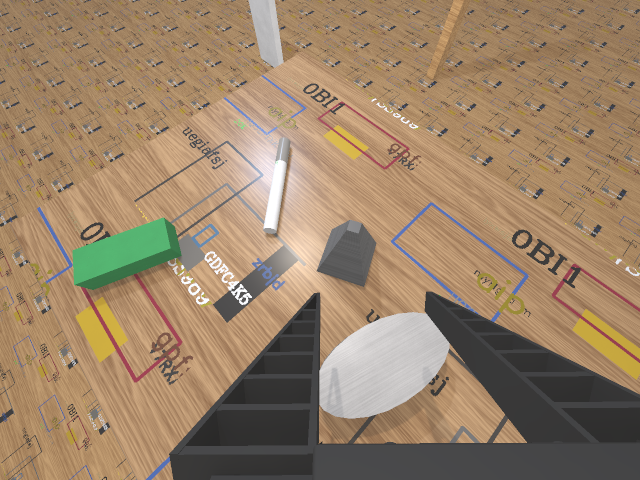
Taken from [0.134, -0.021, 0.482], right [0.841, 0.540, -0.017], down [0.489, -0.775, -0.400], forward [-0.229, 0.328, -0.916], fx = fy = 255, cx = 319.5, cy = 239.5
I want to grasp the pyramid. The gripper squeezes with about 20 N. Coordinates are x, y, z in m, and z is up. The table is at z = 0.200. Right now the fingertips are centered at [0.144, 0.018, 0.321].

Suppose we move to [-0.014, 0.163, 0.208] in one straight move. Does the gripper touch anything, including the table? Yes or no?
Yes
